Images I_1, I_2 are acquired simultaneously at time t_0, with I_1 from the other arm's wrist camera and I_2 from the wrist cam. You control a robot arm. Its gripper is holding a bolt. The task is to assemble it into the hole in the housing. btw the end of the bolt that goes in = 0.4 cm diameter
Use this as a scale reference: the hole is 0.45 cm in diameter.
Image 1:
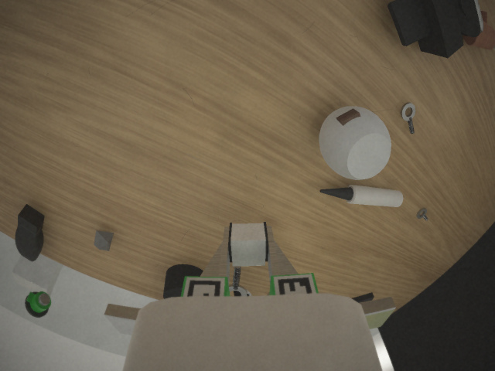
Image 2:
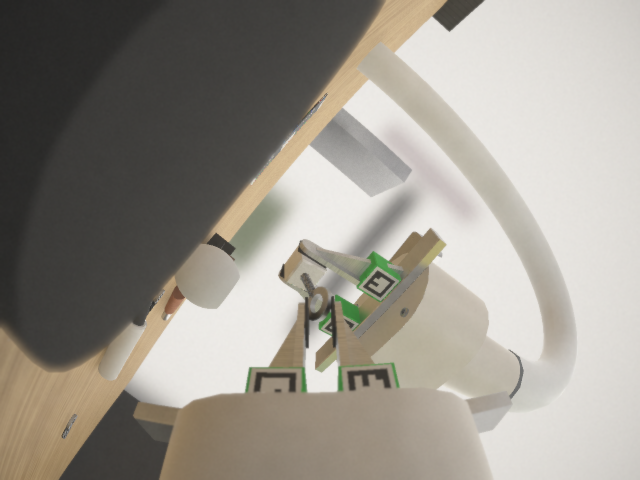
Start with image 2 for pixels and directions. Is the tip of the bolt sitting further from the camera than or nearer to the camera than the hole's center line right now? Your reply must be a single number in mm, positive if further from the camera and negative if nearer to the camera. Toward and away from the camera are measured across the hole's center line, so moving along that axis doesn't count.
-8.3
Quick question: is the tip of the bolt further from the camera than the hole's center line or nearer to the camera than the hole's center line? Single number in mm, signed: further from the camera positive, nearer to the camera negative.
-8.3
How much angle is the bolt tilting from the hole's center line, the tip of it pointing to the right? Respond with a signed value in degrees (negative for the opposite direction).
-12
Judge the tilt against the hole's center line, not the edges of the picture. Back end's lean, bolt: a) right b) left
a
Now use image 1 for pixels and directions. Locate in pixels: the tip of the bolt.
[237, 266]
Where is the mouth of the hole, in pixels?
[249, 256]
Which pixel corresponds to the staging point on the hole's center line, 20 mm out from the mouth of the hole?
[250, 284]
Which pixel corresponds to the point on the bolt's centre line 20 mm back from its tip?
[234, 293]
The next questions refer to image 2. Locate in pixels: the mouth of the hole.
[304, 277]
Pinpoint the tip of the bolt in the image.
[304, 276]
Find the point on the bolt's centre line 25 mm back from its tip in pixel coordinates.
[322, 311]
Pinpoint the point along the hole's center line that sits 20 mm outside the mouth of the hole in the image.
[307, 303]
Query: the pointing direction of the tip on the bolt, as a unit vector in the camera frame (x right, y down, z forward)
[-0.31, -0.45, 0.83]
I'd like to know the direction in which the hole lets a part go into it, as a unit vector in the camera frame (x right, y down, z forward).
[-0.11, -0.48, 0.87]
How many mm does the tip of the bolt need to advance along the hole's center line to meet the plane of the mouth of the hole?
10.5 mm
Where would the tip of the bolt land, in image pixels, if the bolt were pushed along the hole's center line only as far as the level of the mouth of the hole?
[303, 263]
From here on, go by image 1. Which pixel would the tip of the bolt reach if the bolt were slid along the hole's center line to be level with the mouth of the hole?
[236, 251]
